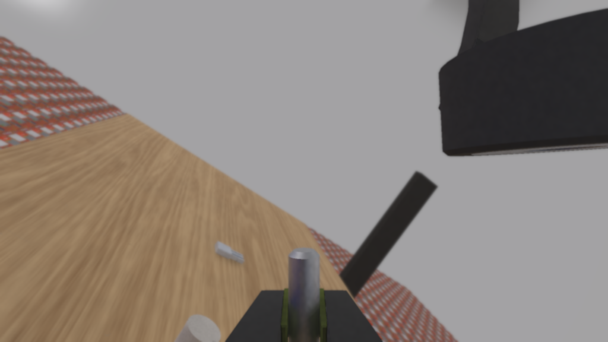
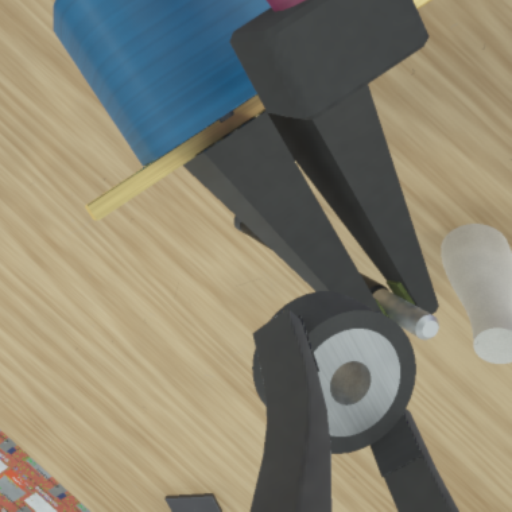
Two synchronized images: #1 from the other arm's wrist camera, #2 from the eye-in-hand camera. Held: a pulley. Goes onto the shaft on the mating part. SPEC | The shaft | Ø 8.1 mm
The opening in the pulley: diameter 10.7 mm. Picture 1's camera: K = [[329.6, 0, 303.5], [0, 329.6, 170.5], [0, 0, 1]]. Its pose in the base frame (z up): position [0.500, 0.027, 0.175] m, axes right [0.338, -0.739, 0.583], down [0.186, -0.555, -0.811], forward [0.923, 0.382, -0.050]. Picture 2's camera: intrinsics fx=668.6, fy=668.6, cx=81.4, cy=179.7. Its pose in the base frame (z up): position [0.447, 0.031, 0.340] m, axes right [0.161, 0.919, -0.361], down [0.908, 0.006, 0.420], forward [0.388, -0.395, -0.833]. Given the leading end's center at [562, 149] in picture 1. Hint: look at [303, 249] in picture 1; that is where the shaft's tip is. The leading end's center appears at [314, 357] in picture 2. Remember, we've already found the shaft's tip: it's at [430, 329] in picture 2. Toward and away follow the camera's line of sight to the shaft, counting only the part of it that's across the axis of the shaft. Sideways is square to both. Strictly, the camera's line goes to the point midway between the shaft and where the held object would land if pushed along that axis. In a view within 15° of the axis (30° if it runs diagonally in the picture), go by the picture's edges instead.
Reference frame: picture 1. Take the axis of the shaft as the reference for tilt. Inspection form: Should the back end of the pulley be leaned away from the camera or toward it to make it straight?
The back end should be leaned 1.5° away from the camera.

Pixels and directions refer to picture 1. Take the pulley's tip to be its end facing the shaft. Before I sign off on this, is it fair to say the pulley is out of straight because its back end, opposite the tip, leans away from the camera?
No

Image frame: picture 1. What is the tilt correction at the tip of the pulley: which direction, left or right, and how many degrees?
Left, 2.4°

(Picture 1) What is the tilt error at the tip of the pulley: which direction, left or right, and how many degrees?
Right, 2.4°

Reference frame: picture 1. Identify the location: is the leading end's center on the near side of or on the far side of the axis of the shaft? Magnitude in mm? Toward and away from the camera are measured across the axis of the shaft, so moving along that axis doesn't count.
near side, 21 mm

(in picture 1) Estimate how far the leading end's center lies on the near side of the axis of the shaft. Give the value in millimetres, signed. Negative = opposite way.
21

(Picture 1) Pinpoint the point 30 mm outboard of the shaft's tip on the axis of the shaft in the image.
[303, 133]

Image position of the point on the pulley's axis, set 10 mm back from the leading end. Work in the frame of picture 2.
[338, 374]

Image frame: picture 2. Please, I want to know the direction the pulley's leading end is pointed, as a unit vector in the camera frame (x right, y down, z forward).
[-0.23, -0.15, 0.96]

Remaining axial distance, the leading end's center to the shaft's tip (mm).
23 mm

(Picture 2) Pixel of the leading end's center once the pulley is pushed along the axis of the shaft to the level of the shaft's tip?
[270, 320]

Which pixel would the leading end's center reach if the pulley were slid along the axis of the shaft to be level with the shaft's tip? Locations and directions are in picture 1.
[564, 296]

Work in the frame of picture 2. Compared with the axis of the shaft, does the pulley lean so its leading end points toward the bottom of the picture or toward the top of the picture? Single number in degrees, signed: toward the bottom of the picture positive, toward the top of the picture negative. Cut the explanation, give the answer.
2.8

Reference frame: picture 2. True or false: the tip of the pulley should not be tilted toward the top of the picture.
False
